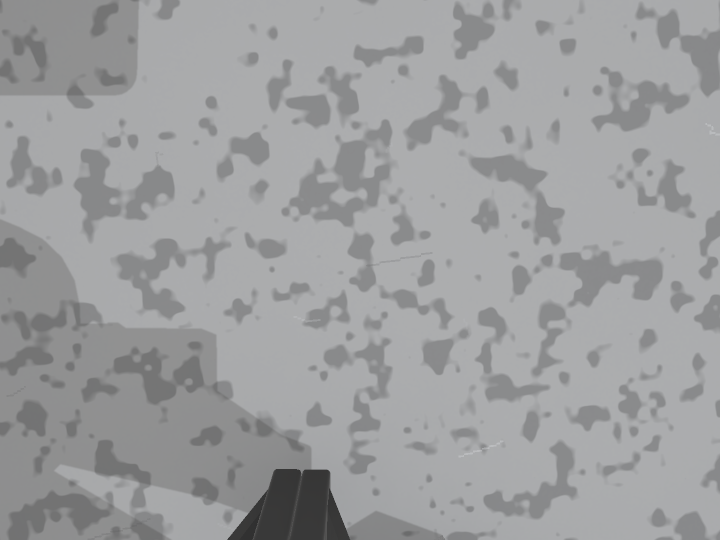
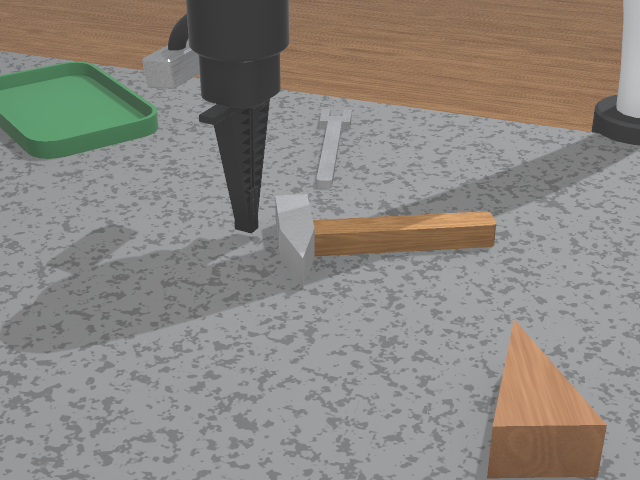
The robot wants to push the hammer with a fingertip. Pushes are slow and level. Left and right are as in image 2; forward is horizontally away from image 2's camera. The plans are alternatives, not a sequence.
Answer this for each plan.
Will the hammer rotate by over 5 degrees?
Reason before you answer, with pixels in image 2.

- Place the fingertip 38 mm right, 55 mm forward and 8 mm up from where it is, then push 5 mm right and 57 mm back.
Center of mass: (305, 233)
Path: (294, 189) to (299, 221)
Looking along the push, its line passes 3 mm right of the center of mass.
That leaves almost no lever to turn it.
Answer: No.

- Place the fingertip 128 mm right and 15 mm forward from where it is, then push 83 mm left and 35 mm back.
Center of mass: (305, 233)
Path: (404, 219) to (302, 240)
Looking along the push, its line passes 1 mm left of the center of mass.
The fingertip meets that side 74° from head-on, so it slides along it, and the force ends up left of the center of mass.
That turns it clockwise.
Answer: Yes.

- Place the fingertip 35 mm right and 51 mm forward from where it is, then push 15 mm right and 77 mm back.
Center of mass: (305, 233)
Path: (291, 199) to (308, 244)
Looking along the push, its line passes 1 mm left of the center of mass.
That leaves almost no lever to turn it.
Answer: No.

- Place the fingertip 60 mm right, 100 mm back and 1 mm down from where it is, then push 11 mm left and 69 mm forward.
Center of mass: (305, 233)
Path: (320, 296) to (305, 248)
Looking along the push, its line passes 2 mm left of the center of mass.
The fingertip meets that side 70° from head-on, so it slides along it, and the force ends up left of the center of mass.
That turns it clockwise.
Answer: Yes.

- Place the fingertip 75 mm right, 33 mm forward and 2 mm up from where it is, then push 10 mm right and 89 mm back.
Center of mass: (305, 233)
Path: (338, 207) to (352, 261)
Looking along the push, its line passes 33 mm left of the center of mass.
Pushing on the left turns it clockwise.
Answer: Yes.

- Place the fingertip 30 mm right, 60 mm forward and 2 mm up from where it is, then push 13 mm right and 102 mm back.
Center of mass: (305, 233)
Path: (286, 192) to (299, 252)
Looking along the push, its line passes 7 mm right of the center of mass.
Pushing on the right turns it counterclockwise.
Answer: Yes.

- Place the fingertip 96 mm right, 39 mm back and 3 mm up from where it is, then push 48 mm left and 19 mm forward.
Center of mass: (305, 233)
Path: (367, 249) to (305, 237)
Looking along the push, its line passes 2 mm left of the center of mass.
The fingertip meets that side 62° from head-on, so it slides along it, and the force ends up right of the center of mass.
That turns it counterclockwise.
Answer: Yes.

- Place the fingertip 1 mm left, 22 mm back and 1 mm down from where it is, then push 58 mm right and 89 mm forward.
Center of mass: (305, 233)
Path: (243, 242) to (317, 192)
Looking along the push, its line passes 38 mm left of the center of mass.
Pushing on the left turns it clockwise.
Answer: Yes.
